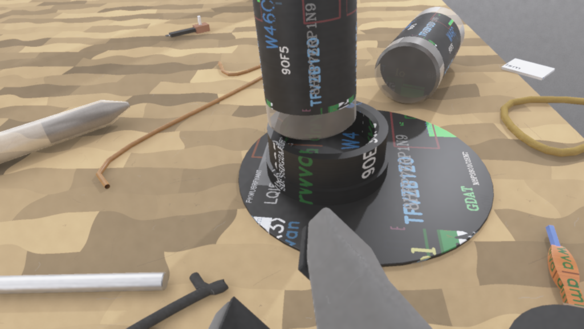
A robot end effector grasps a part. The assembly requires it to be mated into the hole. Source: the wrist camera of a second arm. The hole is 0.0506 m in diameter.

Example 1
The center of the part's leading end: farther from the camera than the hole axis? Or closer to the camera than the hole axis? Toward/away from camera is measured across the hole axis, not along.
Closer

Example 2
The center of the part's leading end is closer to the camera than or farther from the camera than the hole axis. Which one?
Closer

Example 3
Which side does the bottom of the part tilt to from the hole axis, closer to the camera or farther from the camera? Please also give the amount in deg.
2.4° closer

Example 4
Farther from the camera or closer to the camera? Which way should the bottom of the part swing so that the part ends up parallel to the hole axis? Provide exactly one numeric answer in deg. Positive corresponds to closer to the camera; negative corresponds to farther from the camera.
-2.4

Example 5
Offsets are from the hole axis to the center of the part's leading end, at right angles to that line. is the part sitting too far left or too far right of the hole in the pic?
too far left

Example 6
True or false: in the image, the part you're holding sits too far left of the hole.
True
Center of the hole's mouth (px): (326, 124)
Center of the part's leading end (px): (311, 119)
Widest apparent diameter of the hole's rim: 95 px
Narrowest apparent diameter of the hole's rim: 49 px
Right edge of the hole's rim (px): (374, 124)
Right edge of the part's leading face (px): (351, 117)
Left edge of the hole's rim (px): (279, 124)
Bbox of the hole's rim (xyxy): [279, 102, 374, 151]
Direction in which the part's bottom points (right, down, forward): [0.08, 0.83, 0.55]
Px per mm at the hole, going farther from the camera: 1.0

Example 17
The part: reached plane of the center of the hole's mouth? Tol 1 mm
No
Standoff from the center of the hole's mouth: 6.2 mm
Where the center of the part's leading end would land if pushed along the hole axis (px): (311, 129)
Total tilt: 3.4°
